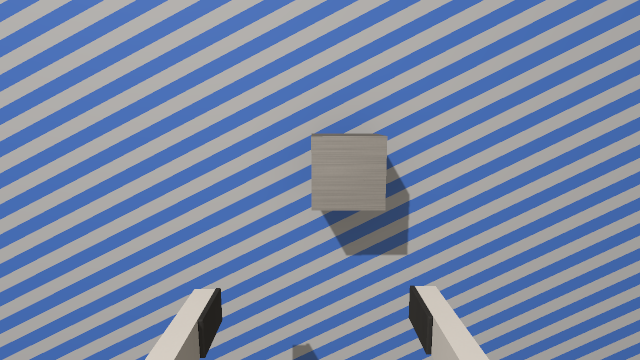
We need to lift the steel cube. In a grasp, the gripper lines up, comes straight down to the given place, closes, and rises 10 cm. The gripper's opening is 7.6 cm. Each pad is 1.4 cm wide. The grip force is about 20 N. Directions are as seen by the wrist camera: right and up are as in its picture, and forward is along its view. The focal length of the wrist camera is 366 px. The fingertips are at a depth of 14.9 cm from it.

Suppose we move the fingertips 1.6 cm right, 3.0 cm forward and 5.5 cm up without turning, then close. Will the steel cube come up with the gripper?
Yes.

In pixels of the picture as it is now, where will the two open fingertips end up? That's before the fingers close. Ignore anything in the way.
(271, 169) and (426, 168)

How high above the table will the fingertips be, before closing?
2.3 cm

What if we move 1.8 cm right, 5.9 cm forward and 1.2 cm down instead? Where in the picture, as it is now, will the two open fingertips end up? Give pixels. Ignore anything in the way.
(282, 290) and (416, 288)
